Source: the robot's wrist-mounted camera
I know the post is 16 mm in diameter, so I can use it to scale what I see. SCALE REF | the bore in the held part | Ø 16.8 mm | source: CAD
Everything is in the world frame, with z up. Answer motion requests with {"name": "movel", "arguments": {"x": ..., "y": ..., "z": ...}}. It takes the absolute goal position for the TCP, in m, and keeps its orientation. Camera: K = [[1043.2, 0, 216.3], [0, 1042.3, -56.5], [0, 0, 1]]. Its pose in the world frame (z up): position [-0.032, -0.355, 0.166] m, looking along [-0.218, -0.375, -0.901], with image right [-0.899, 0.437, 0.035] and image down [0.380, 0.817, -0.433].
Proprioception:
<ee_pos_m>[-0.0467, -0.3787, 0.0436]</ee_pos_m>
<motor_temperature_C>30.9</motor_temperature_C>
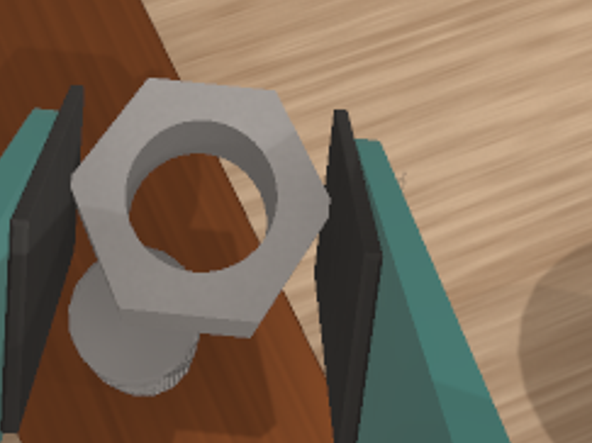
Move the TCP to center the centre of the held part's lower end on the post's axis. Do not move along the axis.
{"name": "movel", "arguments": {"x": -0.0356, "y": -0.3723, "z": 0.0436}}
